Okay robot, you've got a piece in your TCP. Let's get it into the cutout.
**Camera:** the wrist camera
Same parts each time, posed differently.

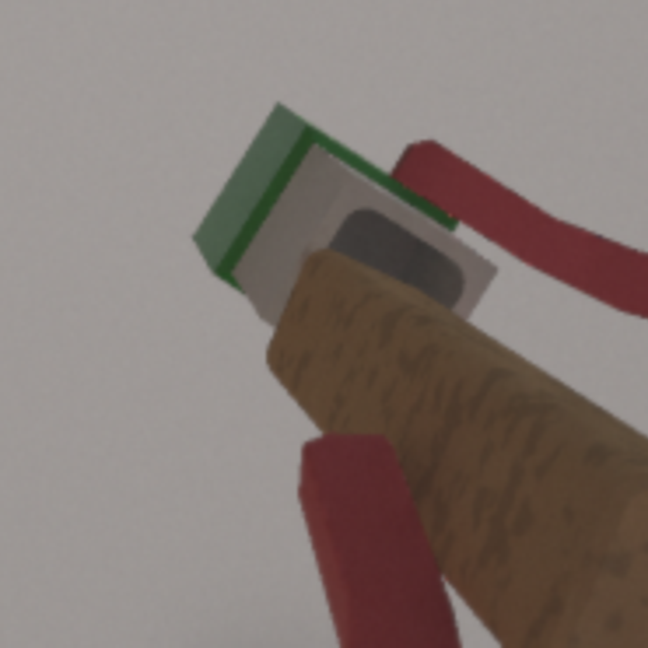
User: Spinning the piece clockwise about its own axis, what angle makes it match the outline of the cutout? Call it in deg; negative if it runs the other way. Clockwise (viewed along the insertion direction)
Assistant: 8

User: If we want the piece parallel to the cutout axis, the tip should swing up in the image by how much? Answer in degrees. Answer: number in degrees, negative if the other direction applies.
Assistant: 3

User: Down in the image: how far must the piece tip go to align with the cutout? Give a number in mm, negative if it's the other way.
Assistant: -2

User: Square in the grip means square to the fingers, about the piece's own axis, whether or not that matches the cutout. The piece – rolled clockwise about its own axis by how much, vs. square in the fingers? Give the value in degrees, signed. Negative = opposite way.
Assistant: 23

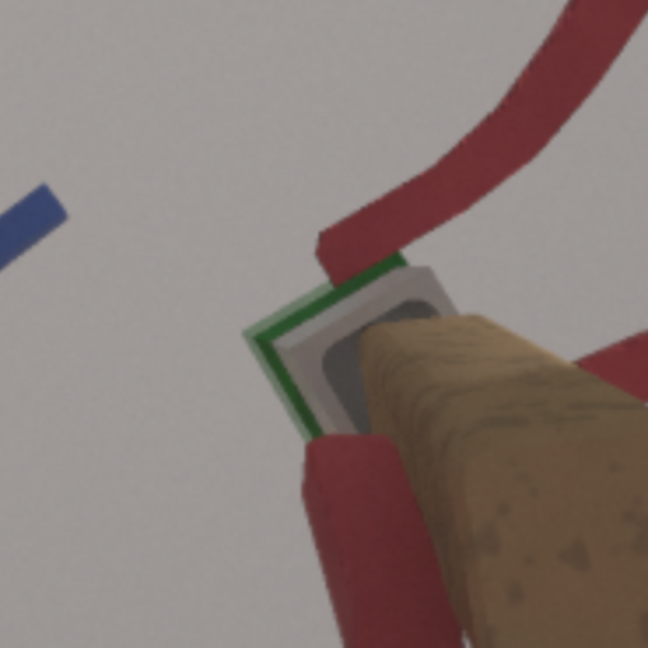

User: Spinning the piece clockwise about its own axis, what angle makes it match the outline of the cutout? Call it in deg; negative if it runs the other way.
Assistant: -23

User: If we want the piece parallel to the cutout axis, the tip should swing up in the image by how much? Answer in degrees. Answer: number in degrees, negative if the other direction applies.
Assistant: -3

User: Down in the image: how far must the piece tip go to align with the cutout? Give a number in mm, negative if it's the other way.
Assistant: 0

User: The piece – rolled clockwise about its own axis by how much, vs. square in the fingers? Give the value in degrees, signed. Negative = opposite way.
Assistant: -9

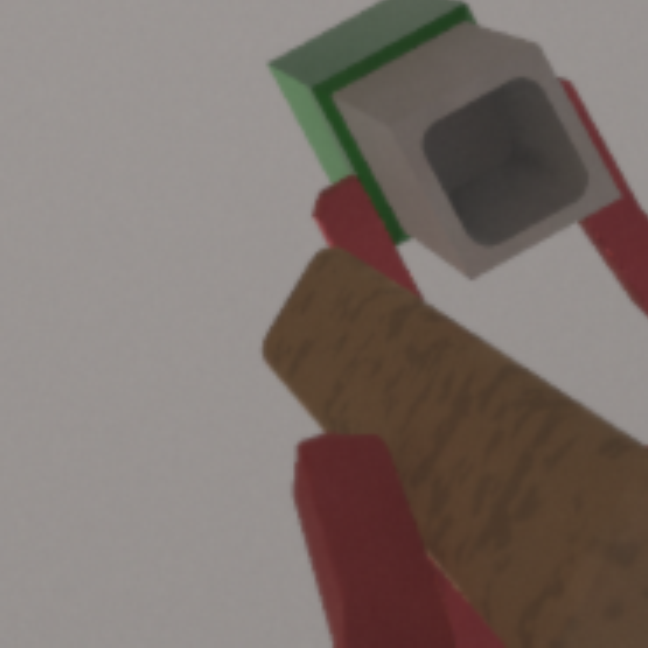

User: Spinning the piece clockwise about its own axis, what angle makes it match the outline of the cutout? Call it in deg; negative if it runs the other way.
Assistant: 29

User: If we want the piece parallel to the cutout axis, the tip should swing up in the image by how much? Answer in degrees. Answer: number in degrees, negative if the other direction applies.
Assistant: 5

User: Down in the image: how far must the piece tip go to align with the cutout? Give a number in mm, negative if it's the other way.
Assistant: -15

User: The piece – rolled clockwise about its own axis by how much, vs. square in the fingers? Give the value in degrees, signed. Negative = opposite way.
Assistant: 31

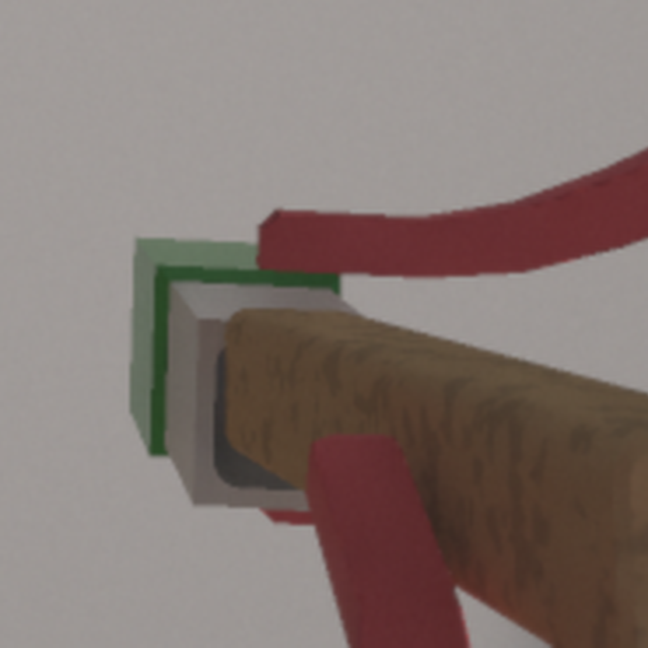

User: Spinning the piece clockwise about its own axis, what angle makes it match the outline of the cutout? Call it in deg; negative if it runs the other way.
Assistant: 1

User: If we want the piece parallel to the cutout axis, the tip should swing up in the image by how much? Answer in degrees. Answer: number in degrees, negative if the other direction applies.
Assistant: 5

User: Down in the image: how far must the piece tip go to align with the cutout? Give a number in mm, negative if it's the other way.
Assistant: 4

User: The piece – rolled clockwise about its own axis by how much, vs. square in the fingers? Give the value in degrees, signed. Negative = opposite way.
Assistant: 0

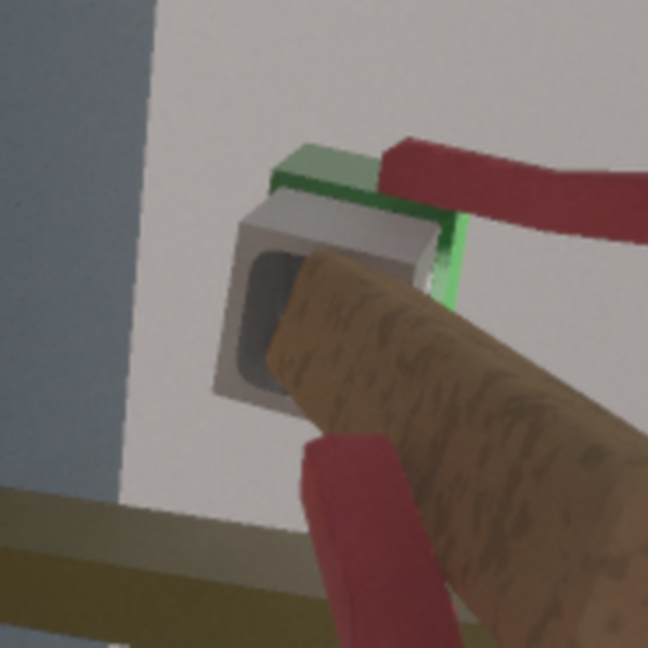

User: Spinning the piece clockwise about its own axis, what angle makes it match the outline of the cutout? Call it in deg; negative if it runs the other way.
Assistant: -13

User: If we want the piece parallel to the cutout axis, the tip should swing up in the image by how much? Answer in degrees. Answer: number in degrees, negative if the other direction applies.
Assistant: 3

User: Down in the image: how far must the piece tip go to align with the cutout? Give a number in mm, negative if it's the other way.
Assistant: 1

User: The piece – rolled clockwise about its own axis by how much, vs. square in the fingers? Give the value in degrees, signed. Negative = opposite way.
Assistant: 22

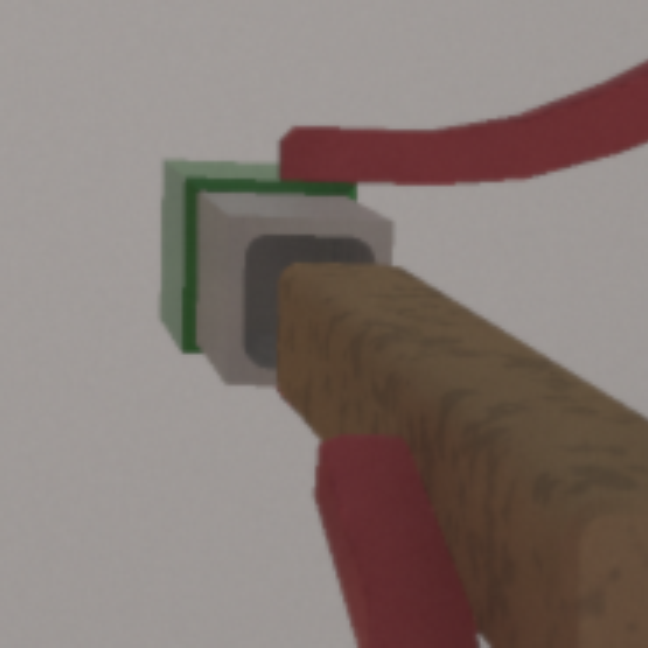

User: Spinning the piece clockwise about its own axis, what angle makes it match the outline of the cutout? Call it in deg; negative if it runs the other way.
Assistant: 0

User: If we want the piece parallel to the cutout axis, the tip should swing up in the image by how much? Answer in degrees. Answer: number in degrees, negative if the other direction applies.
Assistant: 0

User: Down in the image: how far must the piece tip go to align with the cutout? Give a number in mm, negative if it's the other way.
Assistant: 0

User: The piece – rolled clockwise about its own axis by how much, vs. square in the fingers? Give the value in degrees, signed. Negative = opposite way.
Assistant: 0

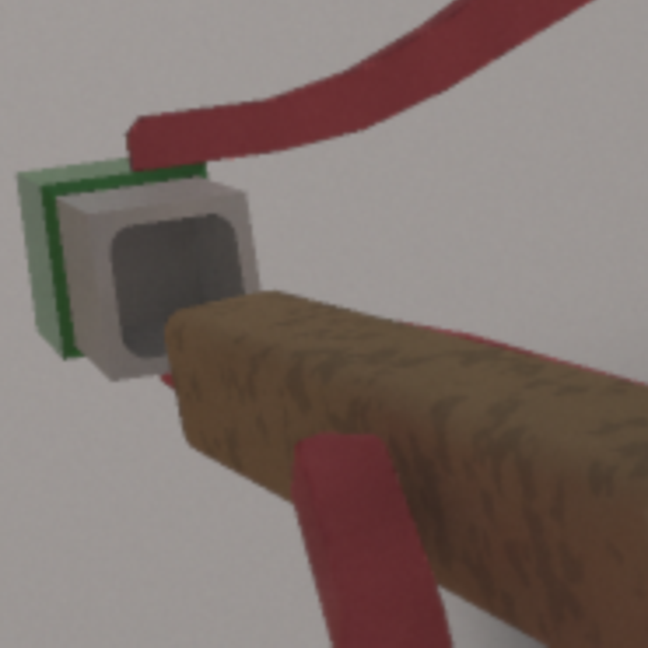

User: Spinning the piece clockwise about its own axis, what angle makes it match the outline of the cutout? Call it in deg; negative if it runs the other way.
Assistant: 3

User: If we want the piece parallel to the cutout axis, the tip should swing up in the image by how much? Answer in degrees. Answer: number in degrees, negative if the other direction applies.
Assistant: 2

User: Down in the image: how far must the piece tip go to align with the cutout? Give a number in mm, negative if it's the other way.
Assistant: -5

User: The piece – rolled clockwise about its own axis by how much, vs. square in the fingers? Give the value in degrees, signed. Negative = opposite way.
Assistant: -12

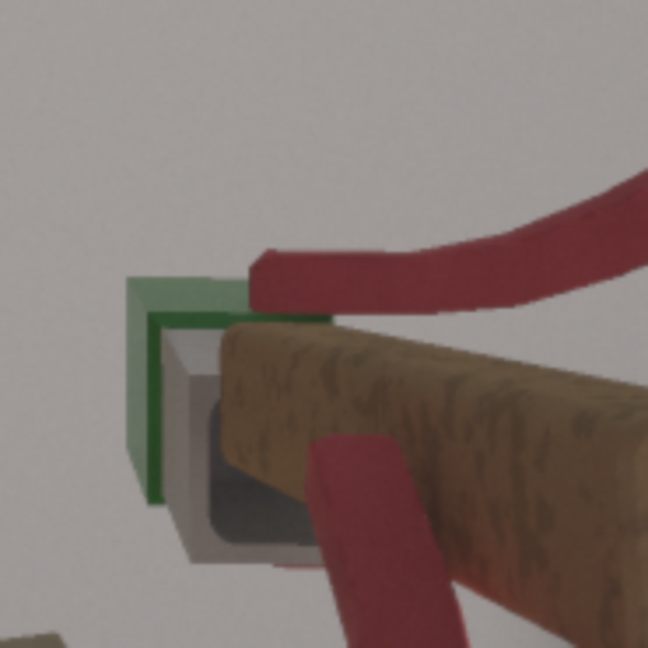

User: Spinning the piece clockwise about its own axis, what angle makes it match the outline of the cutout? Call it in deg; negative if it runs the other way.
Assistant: -1

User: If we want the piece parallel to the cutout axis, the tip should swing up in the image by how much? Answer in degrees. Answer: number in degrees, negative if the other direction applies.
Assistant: 7

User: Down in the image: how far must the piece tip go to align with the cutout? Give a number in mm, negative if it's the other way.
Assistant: 7

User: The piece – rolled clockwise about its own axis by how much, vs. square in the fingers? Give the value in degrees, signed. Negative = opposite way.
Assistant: 0
